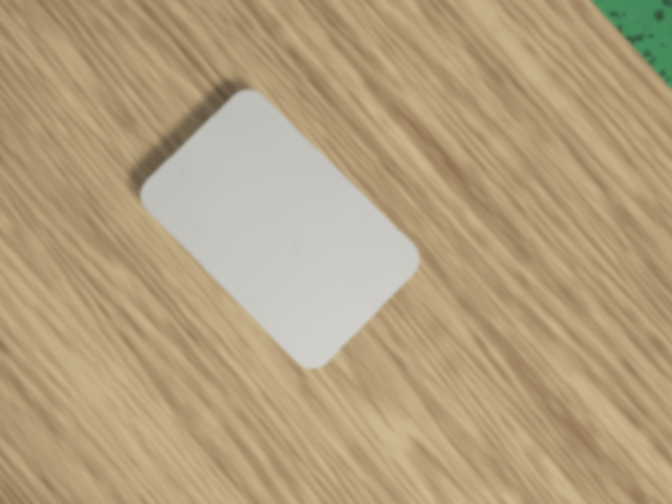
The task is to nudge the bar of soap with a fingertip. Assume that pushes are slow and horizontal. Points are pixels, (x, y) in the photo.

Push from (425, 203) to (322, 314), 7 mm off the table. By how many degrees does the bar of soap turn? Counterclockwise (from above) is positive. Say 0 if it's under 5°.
-42
